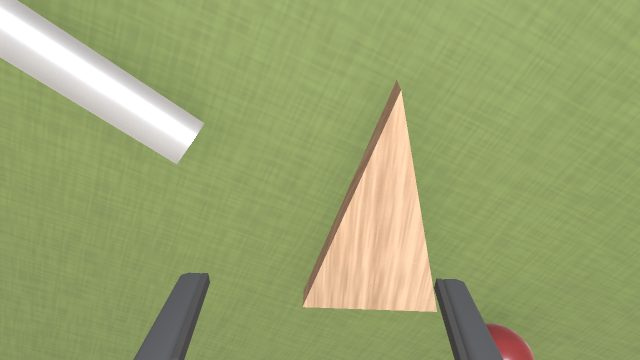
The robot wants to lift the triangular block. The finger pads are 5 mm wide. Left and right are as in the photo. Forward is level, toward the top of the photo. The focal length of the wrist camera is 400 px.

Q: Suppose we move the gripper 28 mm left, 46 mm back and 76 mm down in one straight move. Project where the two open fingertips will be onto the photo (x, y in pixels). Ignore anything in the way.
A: (206, 234) and (340, 237)

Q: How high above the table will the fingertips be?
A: -7 mm

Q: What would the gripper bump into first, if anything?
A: The triangular block
